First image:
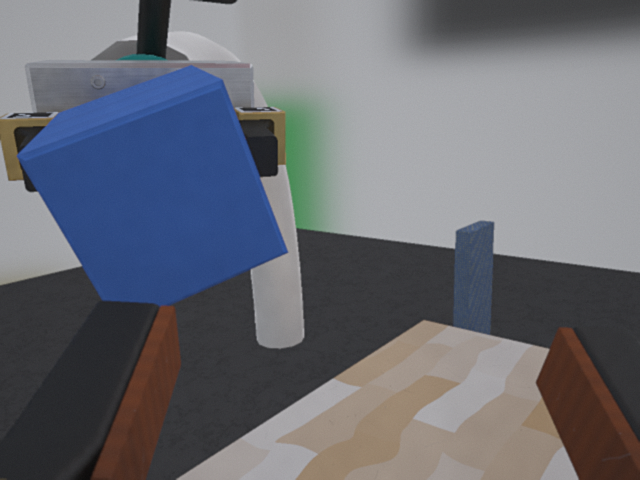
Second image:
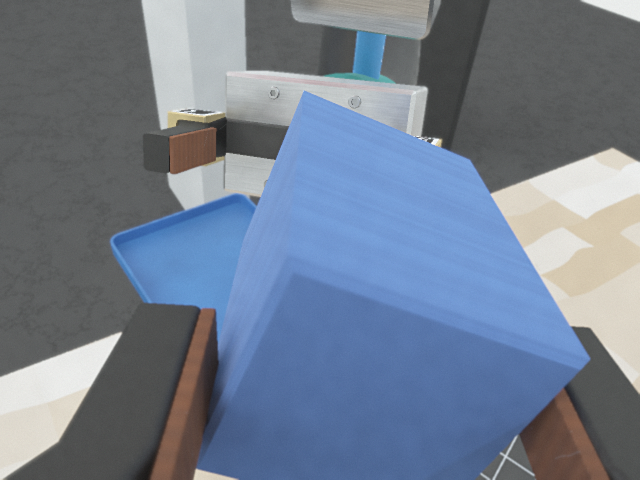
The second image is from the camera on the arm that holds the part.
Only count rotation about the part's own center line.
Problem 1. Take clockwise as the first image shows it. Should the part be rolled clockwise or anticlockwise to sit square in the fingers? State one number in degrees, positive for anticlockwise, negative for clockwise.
-19

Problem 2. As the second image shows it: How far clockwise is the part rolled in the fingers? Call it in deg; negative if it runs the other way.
19

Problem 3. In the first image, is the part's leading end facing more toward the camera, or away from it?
Toward
